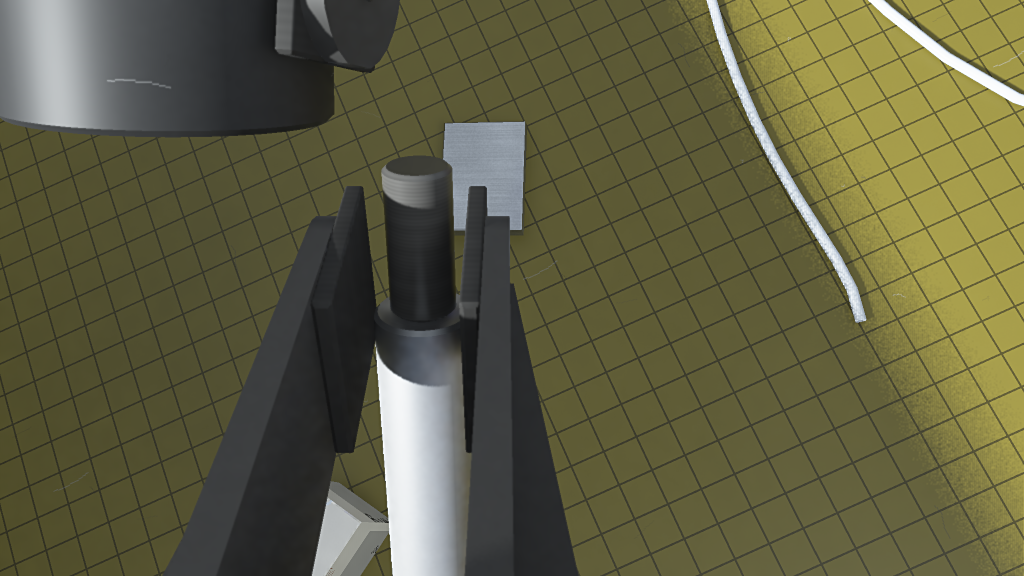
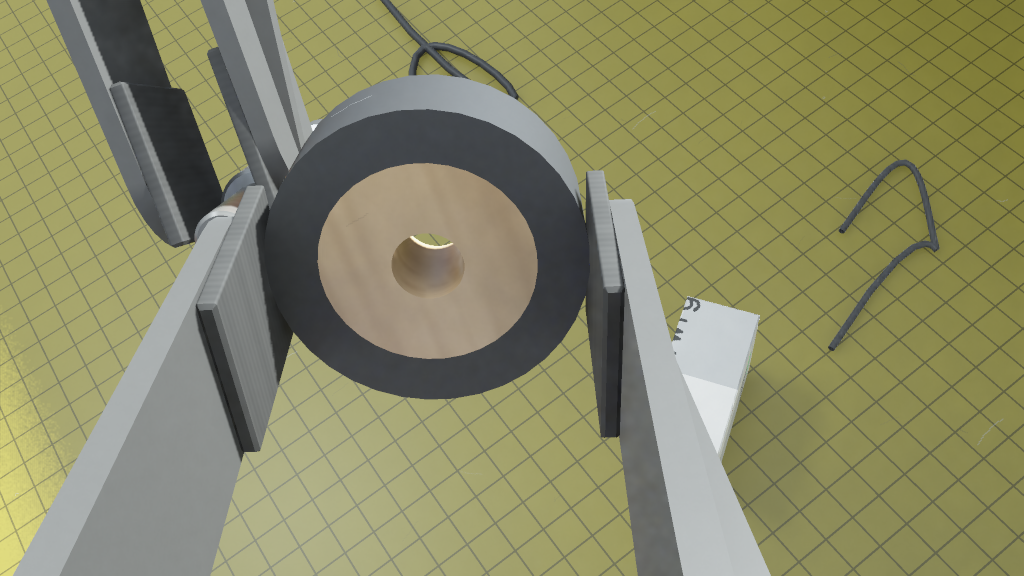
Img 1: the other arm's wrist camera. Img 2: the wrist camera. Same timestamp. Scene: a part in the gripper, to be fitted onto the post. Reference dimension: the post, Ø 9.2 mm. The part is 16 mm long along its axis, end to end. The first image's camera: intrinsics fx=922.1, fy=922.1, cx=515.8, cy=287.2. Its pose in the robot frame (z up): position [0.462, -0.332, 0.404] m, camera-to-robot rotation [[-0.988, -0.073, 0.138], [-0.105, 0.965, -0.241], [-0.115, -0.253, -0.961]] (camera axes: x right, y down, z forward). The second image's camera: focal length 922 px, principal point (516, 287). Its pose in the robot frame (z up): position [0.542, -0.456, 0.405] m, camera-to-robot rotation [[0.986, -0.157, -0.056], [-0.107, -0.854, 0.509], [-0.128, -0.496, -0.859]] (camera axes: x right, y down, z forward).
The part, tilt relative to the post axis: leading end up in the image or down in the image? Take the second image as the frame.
Up
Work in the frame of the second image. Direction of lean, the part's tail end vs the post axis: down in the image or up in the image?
Down
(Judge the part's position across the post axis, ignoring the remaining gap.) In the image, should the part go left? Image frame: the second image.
Yes
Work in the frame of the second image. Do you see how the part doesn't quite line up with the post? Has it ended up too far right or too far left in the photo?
It's ended up too far right.
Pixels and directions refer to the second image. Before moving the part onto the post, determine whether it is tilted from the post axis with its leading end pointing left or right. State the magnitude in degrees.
Left, 1°
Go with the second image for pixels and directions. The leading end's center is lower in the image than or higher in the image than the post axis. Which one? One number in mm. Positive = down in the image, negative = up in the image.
-5
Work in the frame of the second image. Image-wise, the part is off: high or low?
High
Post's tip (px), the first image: (416, 165)
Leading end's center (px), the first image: (173, 115)
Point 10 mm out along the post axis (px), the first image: (413, 88)
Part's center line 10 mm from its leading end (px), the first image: (169, 37)
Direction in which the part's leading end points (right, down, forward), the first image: [-0.05, 0.96, 0.29]
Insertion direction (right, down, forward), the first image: [0.00, 0.89, 0.45]
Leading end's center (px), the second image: (436, 216)
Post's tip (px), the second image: (223, 241)
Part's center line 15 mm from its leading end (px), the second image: (428, 264)
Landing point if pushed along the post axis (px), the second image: (439, 208)
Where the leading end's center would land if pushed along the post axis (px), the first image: (179, 150)
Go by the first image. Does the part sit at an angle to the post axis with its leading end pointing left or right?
Left
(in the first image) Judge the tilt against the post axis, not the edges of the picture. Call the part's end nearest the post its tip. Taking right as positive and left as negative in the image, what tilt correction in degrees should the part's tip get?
5°
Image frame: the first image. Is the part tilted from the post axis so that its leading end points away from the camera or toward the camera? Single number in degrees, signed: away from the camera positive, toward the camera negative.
-9
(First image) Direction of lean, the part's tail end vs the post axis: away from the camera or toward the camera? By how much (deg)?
Away, 9°
